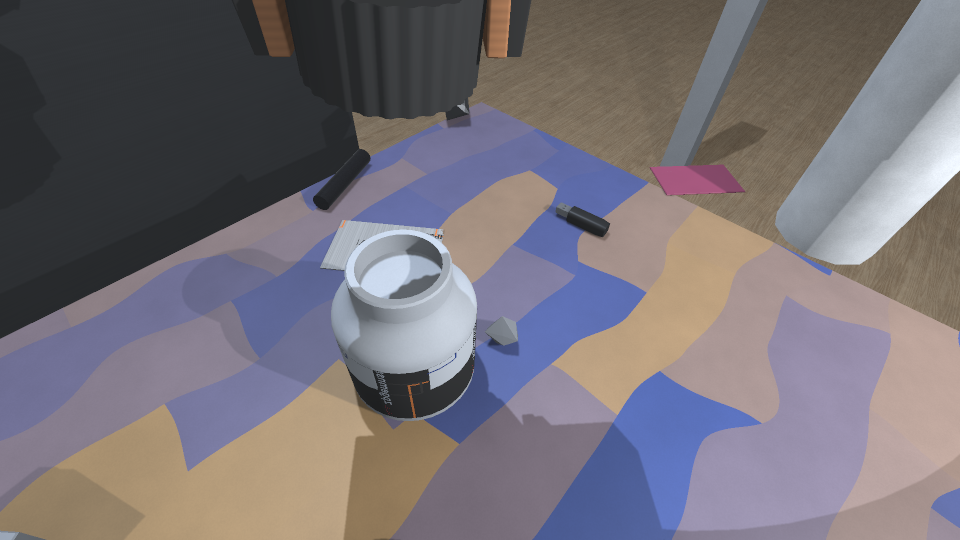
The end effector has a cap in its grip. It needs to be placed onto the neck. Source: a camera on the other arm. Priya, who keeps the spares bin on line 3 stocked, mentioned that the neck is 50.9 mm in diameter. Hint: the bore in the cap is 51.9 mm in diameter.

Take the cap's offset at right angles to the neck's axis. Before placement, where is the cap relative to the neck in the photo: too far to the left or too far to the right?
It's too far to the right.
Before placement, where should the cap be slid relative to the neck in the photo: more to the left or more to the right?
It should be slid more to the left.
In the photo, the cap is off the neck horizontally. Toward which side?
The right side
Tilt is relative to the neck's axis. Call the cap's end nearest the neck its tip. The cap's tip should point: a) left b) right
b
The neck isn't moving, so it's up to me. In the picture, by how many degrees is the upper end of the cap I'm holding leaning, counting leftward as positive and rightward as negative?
-4°
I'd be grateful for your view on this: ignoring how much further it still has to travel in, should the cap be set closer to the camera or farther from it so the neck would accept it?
closer
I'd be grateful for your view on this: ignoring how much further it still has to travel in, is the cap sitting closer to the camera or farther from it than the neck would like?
farther
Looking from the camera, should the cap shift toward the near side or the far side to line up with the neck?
Near side
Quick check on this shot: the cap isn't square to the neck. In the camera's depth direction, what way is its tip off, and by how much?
Away from the camera, 4°
